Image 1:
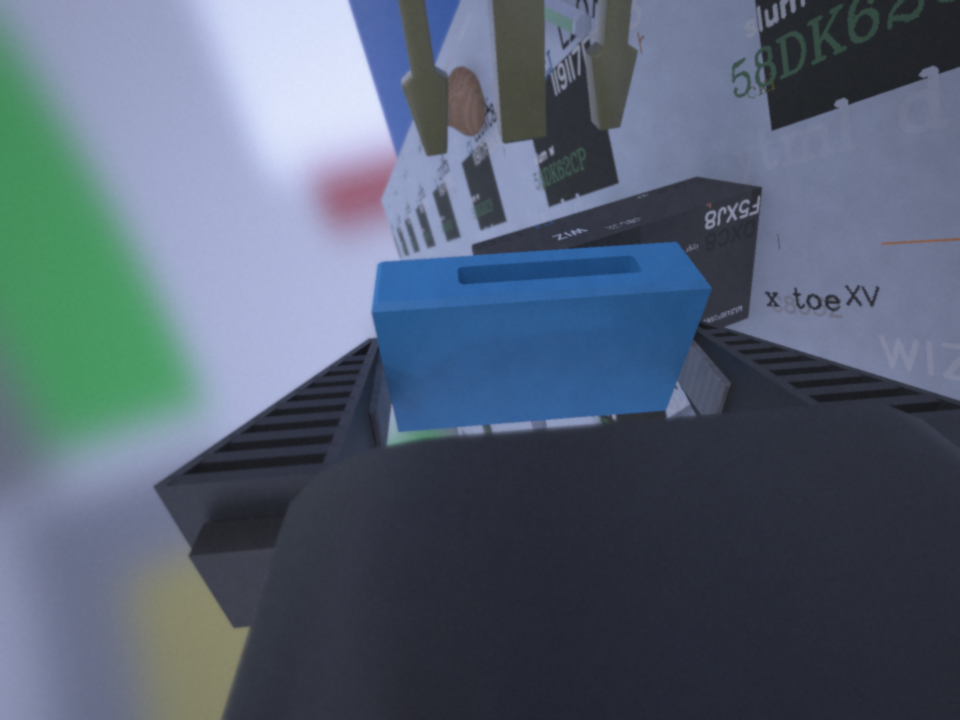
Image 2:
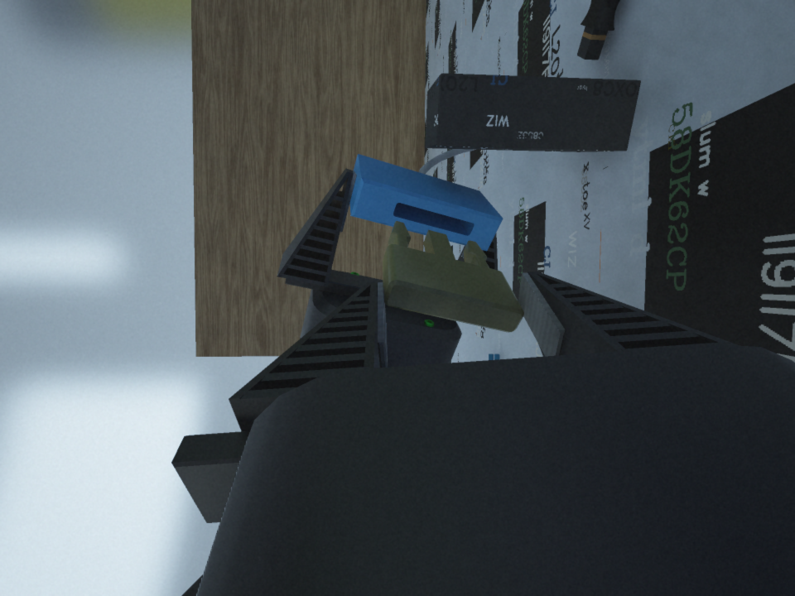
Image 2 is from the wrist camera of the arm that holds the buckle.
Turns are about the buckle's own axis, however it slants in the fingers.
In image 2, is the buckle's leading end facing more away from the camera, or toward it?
Away
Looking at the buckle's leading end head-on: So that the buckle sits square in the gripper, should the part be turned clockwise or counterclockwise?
Clockwise
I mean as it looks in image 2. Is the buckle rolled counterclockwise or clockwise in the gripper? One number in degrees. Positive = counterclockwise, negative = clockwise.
-20
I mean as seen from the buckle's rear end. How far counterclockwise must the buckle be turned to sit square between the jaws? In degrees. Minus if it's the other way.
+20
